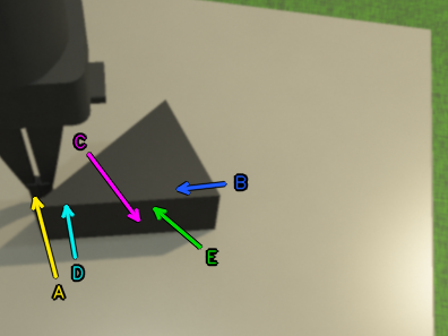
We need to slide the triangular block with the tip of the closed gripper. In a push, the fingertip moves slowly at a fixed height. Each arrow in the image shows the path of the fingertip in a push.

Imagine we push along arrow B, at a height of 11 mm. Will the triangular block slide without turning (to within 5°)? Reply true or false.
true

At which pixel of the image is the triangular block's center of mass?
(141, 184)

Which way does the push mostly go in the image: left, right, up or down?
left

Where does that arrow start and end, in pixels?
From (224, 184) to (178, 189)
